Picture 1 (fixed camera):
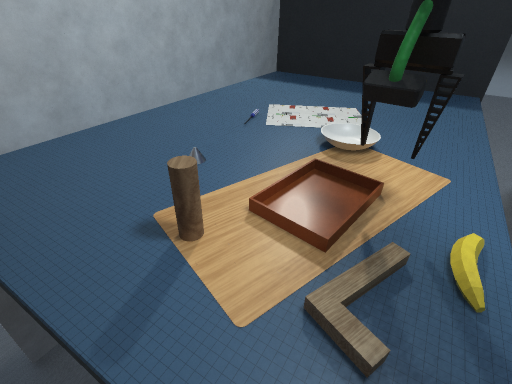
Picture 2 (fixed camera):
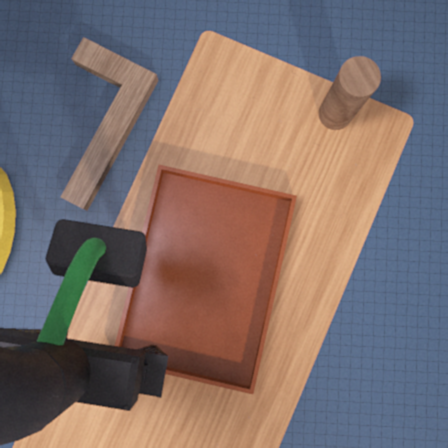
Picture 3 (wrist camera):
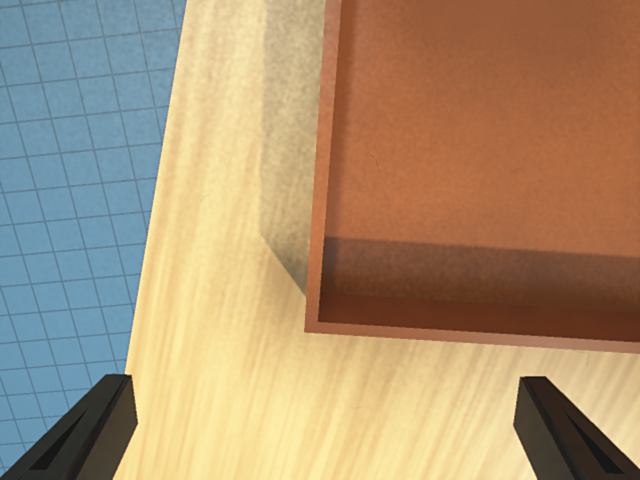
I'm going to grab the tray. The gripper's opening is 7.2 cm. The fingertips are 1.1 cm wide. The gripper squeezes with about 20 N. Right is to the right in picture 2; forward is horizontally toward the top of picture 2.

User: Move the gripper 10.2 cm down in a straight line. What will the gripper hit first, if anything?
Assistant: The tray
